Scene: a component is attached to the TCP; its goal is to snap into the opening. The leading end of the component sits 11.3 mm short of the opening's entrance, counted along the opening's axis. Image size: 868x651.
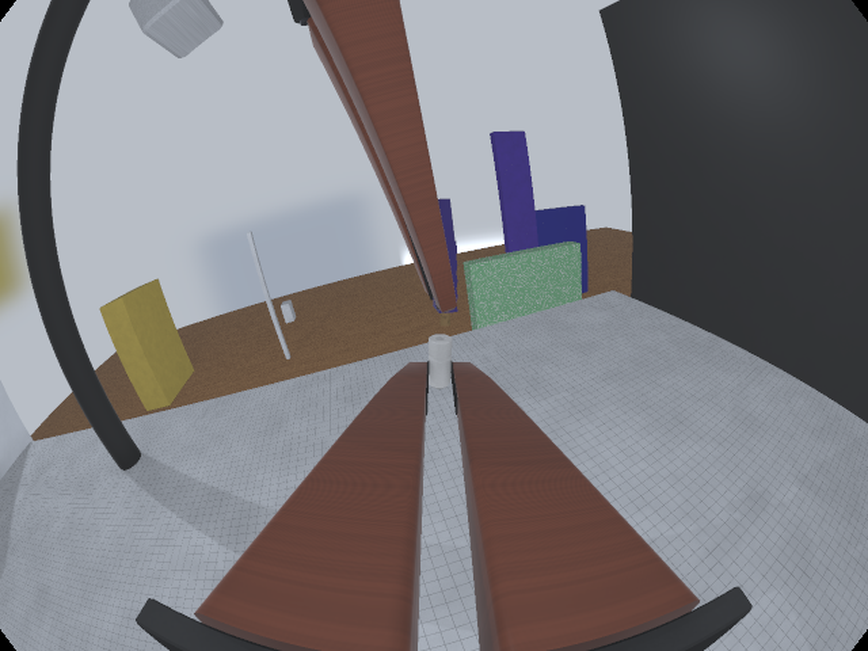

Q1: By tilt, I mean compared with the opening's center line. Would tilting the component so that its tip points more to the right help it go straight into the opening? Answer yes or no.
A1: no

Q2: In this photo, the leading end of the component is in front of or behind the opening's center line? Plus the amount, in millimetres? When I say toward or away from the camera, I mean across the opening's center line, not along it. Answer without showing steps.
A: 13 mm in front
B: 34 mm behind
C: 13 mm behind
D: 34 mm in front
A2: A

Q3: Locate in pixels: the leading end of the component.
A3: [445, 324]

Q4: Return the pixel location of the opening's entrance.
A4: [440, 338]

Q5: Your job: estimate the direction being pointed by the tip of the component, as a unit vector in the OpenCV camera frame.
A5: [0.03, 0.94, 0.34]

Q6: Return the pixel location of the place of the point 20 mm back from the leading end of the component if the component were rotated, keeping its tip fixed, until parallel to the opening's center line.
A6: [447, 274]

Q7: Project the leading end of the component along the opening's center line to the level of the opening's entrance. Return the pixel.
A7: [444, 351]

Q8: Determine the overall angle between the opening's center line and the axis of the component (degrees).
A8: 3

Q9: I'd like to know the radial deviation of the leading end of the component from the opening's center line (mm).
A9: 13
